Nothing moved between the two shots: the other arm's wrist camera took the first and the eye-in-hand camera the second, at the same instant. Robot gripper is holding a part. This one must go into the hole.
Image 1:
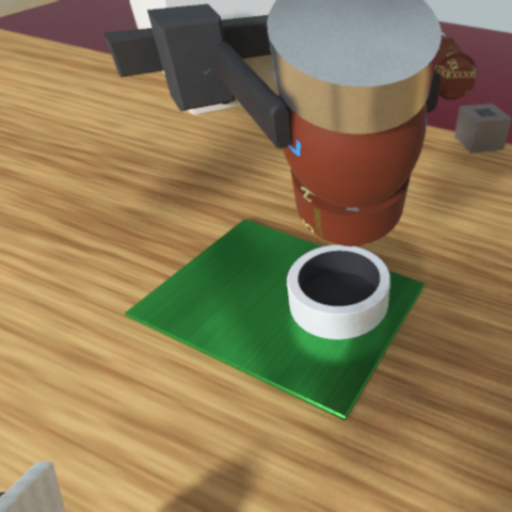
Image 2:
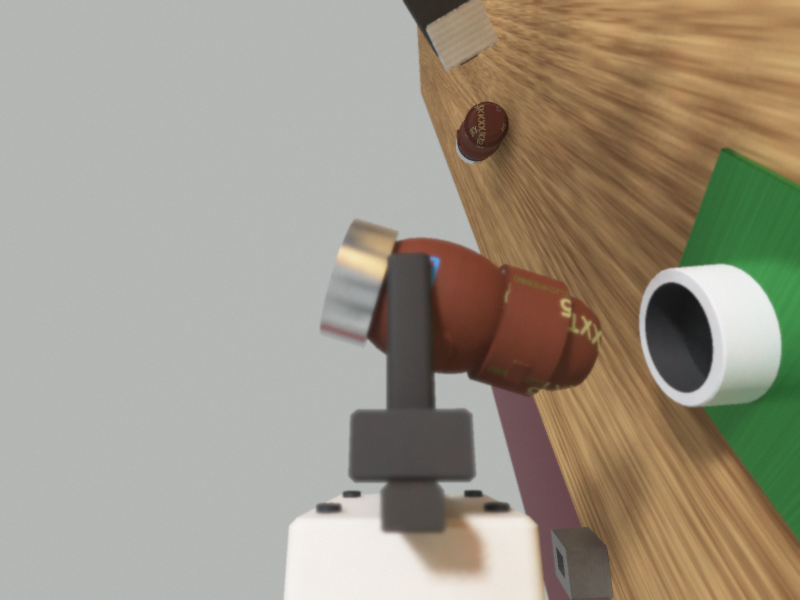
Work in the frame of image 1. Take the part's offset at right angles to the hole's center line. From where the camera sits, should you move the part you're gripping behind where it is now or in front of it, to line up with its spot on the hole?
In front

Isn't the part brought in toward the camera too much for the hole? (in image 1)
No

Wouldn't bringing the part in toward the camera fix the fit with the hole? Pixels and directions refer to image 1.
Yes

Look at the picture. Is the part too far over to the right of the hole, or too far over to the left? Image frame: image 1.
right

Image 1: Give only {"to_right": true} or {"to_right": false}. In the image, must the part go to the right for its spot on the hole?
{"to_right": false}

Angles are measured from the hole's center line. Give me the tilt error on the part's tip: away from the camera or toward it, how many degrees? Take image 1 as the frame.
Away from the camera, 22°
